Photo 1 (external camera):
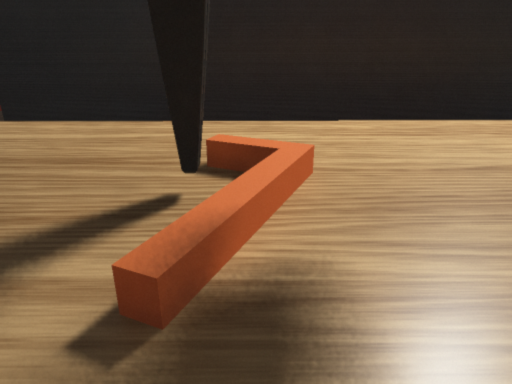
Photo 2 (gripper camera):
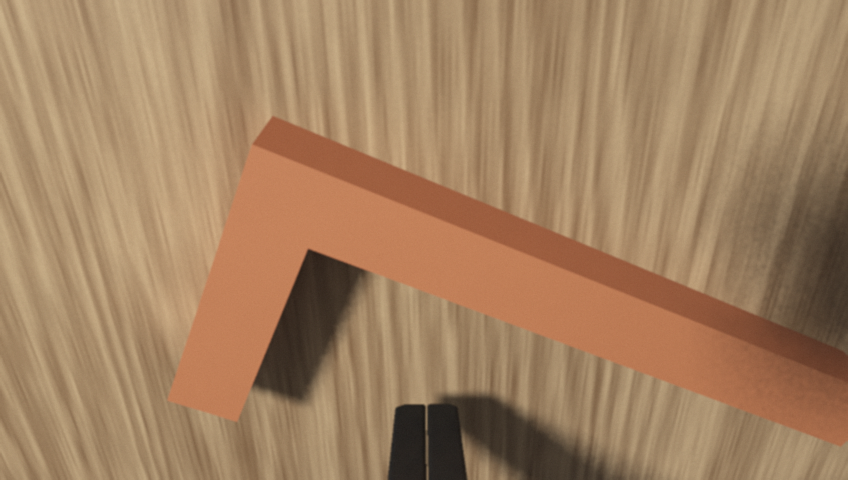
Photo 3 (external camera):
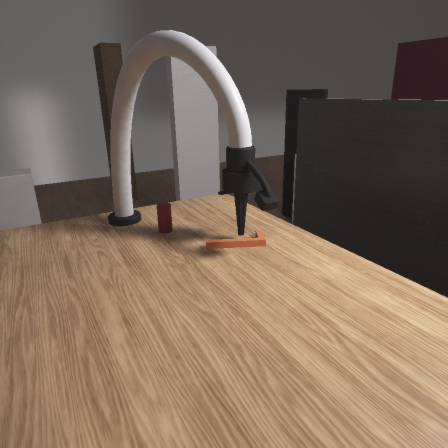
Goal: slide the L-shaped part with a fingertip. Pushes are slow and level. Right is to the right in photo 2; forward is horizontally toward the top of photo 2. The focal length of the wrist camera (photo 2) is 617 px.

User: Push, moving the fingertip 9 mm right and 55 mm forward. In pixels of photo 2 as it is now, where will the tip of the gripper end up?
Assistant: (475, 180)

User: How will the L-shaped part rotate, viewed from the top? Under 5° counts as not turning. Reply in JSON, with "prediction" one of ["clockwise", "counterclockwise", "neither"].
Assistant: {"prediction": "clockwise"}

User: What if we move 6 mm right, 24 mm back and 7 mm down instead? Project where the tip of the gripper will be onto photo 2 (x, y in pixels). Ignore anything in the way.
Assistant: (449, 464)
